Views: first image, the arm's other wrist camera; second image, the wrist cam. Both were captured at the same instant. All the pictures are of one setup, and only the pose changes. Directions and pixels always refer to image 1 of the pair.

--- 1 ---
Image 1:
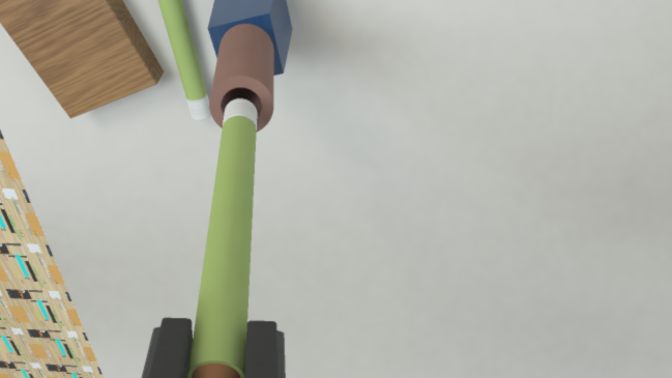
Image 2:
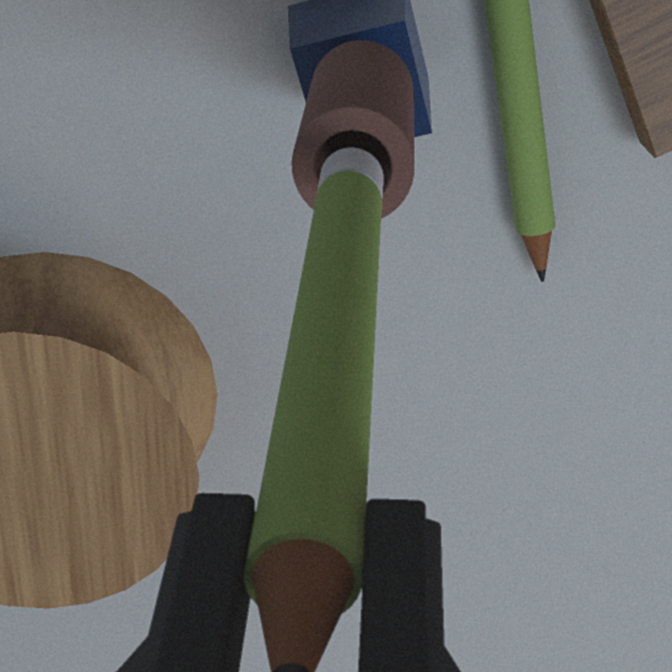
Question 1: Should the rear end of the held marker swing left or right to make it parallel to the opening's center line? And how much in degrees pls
0.0 degrees
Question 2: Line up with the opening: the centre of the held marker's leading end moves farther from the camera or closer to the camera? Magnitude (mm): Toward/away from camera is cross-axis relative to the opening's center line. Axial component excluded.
0.0 mm
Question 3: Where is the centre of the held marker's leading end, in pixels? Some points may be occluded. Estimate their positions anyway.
(240, 112)
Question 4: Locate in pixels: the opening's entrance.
(241, 106)
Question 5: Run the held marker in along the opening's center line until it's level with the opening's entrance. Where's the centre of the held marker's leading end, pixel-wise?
(241, 106)
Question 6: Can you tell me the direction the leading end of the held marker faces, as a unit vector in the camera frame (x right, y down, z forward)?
[0.00, -0.66, 0.75]

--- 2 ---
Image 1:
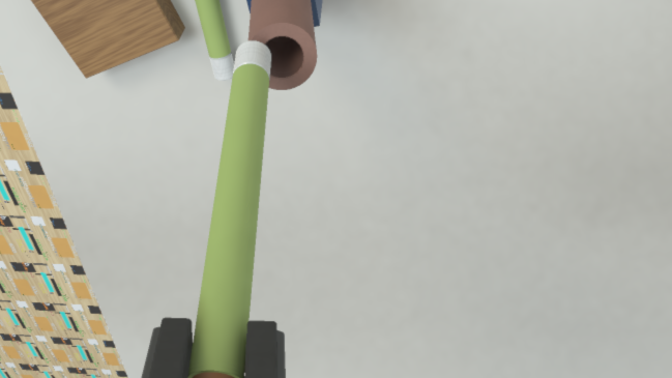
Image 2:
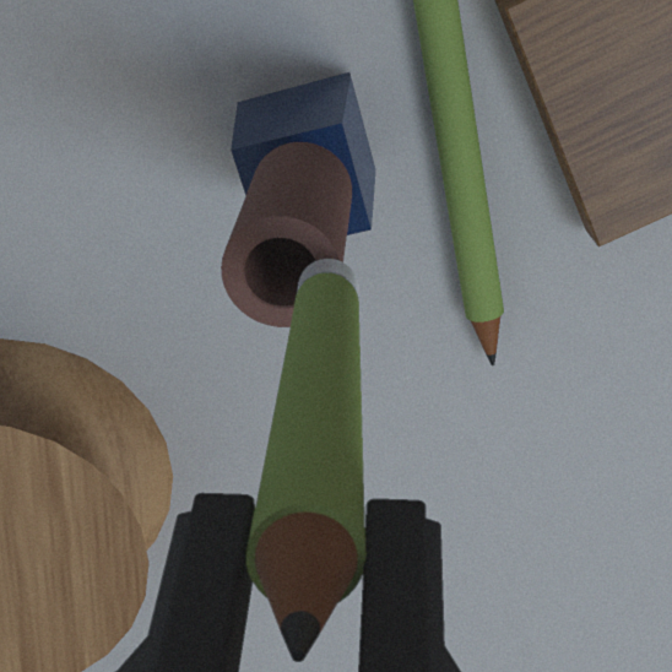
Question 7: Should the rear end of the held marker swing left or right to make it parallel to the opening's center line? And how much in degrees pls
2.4 degrees right
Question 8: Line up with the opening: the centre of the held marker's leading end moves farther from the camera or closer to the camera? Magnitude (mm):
1.8 mm farther
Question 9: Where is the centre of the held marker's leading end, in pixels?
(253, 54)
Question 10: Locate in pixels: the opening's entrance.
(282, 58)
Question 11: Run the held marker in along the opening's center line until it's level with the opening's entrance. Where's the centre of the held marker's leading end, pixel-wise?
(253, 51)
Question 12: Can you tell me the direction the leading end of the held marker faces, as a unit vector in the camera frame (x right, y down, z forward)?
[0.05, -0.80, 0.59]
